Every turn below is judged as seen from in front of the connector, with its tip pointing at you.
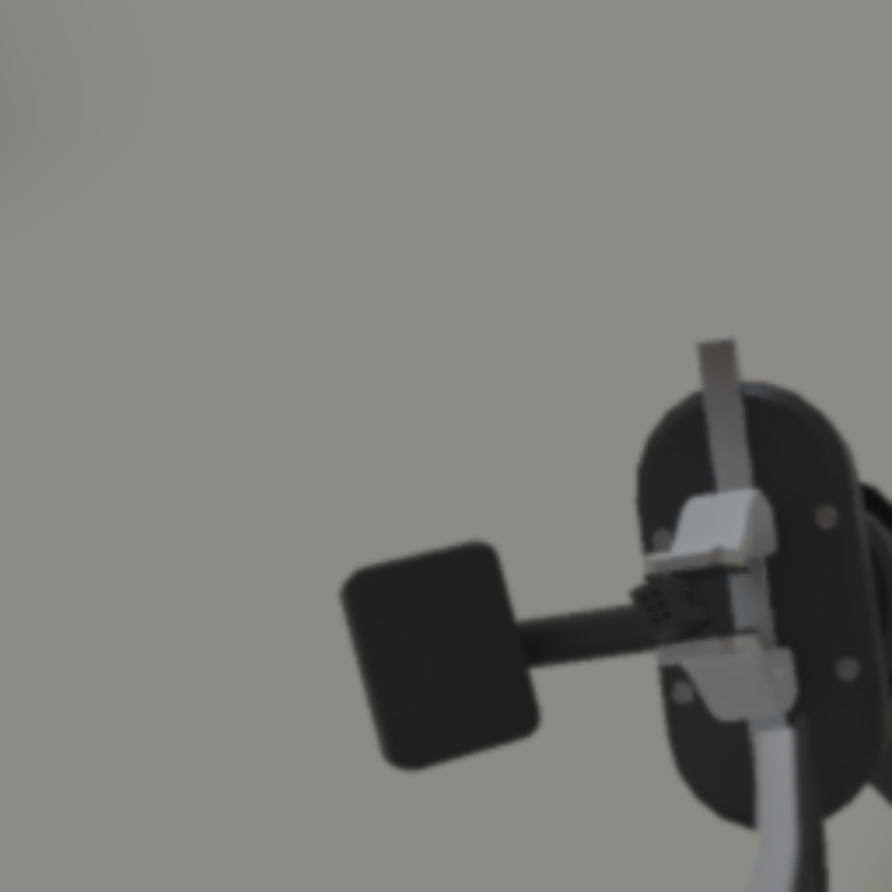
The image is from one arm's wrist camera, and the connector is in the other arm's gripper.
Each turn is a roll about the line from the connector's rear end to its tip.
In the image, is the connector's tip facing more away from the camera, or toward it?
Toward
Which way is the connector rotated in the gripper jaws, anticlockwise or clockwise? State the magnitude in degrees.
Anticlockwise, 19°
